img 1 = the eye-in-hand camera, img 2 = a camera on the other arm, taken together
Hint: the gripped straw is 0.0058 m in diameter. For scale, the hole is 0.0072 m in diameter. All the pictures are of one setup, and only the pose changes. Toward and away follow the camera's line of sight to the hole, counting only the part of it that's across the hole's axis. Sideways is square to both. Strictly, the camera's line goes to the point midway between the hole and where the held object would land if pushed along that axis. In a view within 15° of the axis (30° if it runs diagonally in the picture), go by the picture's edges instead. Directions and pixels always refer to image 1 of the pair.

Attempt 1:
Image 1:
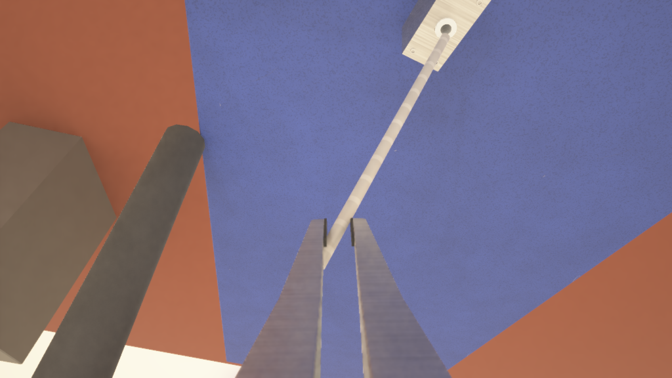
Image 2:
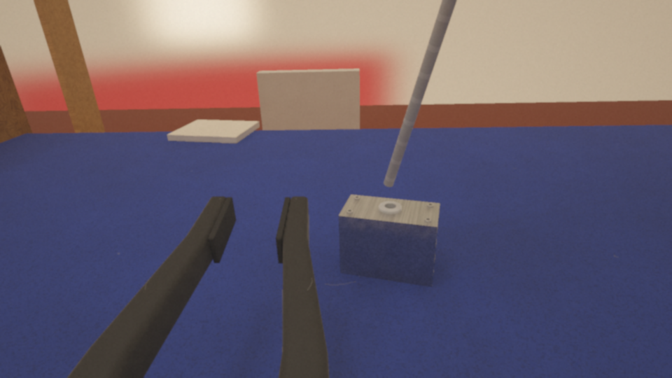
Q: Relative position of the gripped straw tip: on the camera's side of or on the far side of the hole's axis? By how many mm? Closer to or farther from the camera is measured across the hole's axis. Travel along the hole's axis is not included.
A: camera's side, 2.8 mm
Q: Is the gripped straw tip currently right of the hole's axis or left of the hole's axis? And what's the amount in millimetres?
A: left, 1.2 mm
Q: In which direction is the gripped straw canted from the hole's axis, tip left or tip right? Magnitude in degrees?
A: right, 22°
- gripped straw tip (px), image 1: [445, 37]
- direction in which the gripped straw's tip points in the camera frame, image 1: [0.45, -0.74, 0.50]

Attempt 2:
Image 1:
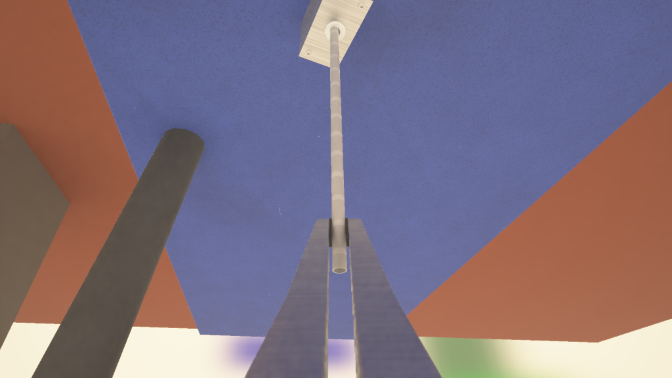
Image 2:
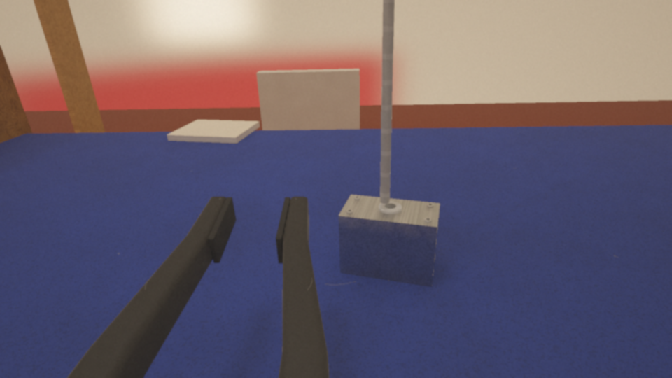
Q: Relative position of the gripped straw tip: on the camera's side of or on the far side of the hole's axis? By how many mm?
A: camera's side, 3.7 mm
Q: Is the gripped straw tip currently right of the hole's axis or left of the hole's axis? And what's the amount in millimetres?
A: left, 0.7 mm
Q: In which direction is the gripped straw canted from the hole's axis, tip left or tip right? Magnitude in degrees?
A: 0°
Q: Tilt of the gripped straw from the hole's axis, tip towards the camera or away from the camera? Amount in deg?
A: 0°
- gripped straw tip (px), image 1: [334, 30]
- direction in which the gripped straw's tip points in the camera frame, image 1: [-0.02, -0.81, 0.59]

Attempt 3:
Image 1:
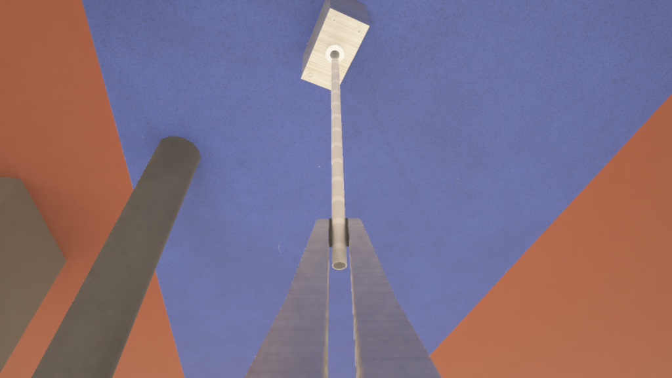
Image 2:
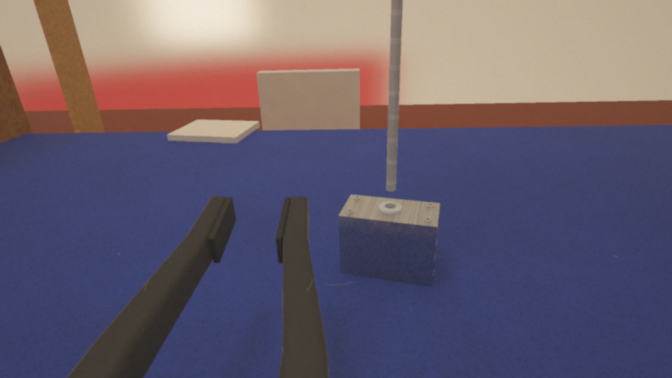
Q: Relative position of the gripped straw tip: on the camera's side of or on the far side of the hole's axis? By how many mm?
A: 0.0 mm
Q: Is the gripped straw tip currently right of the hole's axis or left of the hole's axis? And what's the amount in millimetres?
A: 0.0 mm
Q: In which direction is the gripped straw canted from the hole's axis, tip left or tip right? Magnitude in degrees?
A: 0°
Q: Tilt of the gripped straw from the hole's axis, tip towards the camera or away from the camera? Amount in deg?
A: 0°
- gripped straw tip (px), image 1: [335, 62]
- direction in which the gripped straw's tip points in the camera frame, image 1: [-0.01, -0.70, 0.71]

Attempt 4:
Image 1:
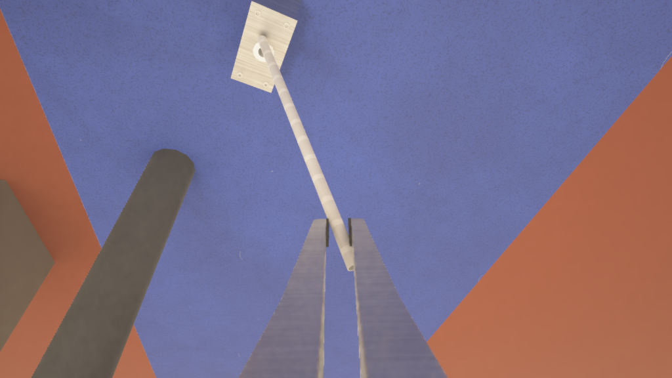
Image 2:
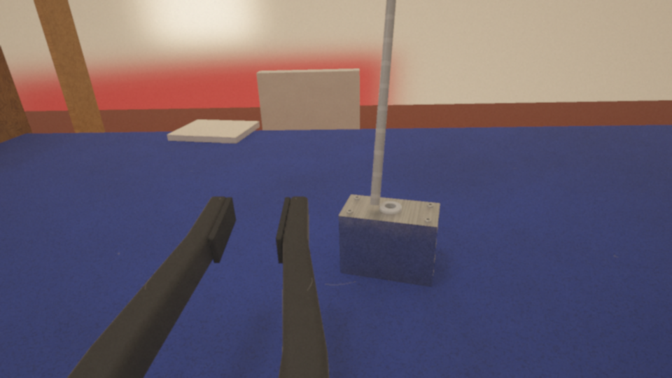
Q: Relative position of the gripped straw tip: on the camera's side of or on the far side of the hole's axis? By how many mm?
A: camera's side, 9.0 mm
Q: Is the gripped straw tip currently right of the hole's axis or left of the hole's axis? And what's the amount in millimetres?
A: left, 3.2 mm
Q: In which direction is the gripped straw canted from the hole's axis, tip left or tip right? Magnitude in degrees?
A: left, 20°
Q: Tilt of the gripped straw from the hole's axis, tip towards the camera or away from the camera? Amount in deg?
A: 0°
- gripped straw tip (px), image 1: [261, 39]
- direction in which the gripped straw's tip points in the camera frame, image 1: [-0.33, -0.75, 0.57]

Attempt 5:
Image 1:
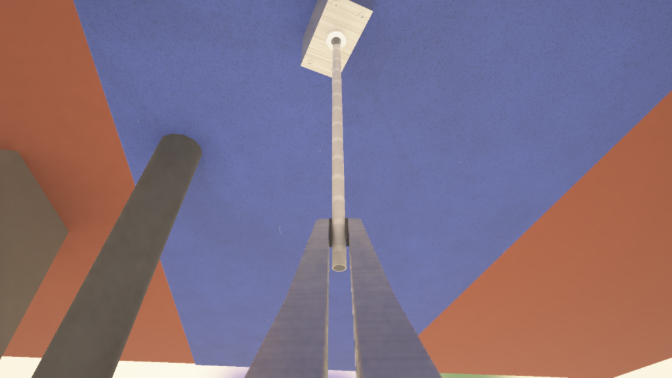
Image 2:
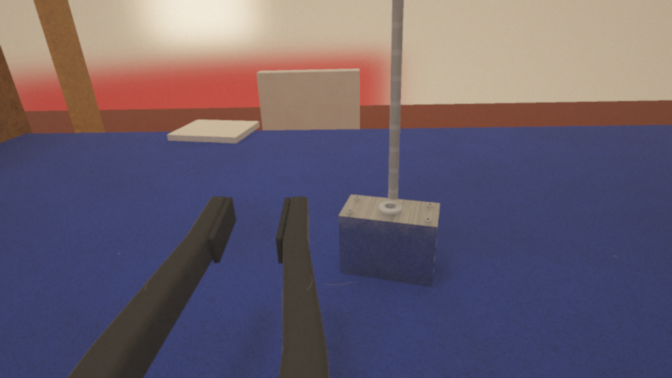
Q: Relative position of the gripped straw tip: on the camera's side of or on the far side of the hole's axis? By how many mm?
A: far side, 1.5 mm
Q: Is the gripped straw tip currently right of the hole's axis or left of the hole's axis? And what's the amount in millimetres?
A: 0.0 mm
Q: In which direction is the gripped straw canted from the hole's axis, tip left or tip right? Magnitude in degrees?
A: 0°
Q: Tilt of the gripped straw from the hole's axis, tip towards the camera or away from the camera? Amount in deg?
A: away, 1°
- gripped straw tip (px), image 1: [336, 47]
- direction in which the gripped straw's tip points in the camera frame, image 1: [0.00, -0.75, 0.66]
